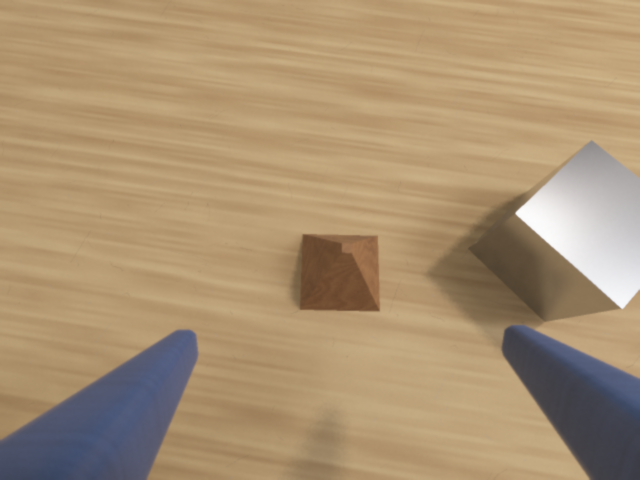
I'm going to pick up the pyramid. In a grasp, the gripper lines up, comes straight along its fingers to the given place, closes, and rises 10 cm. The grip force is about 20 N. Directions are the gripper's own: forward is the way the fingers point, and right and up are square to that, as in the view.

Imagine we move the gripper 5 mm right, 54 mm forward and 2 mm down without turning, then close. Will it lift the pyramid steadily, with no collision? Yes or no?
No
